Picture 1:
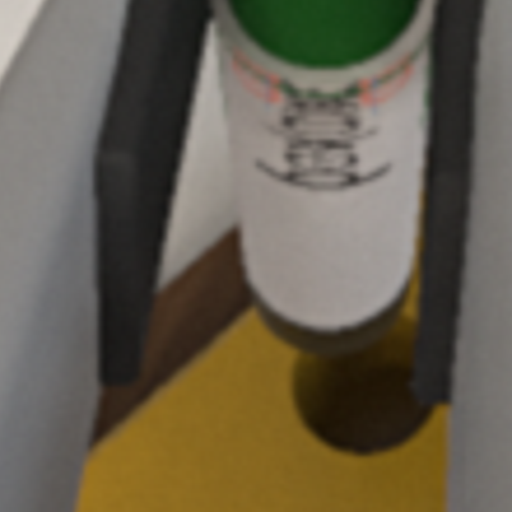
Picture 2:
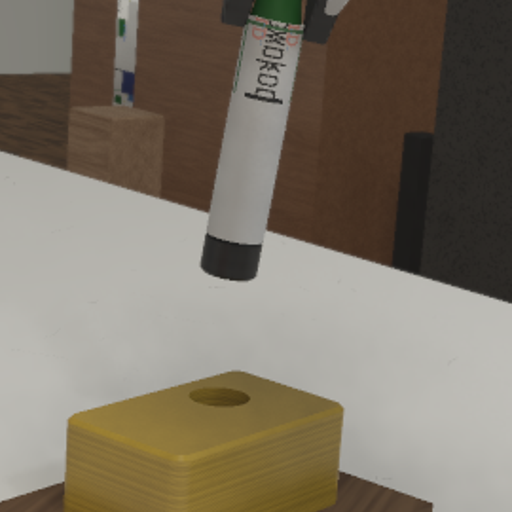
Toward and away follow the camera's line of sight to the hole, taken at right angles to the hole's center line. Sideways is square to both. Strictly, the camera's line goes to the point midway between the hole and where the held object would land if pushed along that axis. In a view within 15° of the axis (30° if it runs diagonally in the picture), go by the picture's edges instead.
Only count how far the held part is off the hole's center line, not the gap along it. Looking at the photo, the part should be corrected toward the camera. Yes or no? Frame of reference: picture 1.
Yes

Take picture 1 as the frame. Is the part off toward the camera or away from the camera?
away from the camera

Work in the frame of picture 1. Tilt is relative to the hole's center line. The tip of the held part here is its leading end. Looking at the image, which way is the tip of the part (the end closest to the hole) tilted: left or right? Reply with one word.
left
